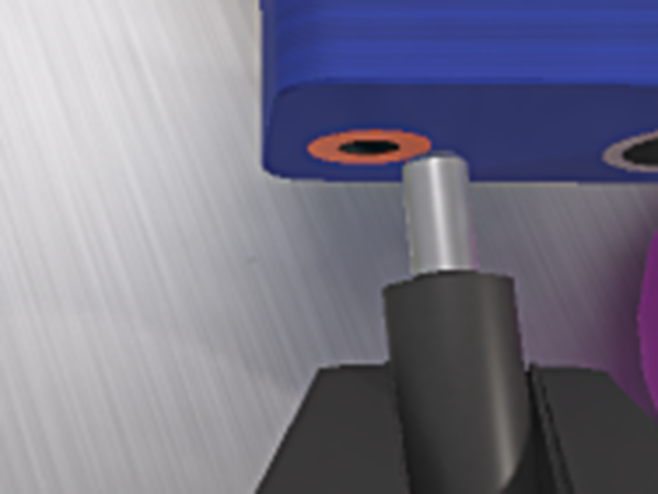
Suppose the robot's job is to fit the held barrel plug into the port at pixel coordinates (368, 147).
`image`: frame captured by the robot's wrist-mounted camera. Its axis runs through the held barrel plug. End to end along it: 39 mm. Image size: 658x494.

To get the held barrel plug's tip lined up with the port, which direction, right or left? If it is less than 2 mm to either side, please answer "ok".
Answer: left
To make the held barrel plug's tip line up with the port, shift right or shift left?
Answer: left
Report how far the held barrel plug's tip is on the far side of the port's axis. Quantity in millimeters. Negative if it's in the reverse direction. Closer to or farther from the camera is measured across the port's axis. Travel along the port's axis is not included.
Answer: -12
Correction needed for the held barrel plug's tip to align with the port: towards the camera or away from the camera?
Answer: away
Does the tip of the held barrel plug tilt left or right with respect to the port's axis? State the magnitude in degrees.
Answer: left, 3°
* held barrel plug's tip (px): (432, 156)
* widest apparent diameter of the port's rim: 63 px
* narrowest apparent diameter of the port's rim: 16 px
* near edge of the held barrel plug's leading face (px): (433, 151)
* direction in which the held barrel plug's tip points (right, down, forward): [-0.05, -0.95, 0.30]
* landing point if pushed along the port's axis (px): (430, 109)
